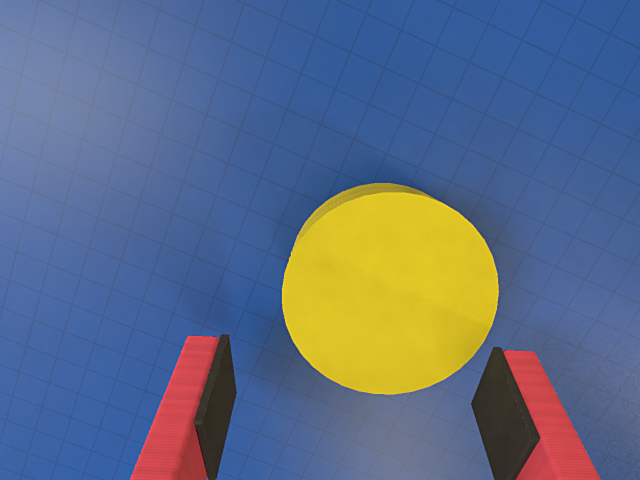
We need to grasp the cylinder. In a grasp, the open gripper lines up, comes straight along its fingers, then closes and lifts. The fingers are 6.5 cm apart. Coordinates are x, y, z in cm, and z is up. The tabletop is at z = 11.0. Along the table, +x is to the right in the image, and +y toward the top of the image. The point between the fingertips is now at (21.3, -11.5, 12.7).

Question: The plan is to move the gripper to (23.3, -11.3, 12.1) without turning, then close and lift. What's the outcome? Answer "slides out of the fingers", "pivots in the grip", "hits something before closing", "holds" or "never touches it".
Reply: hits something before closing
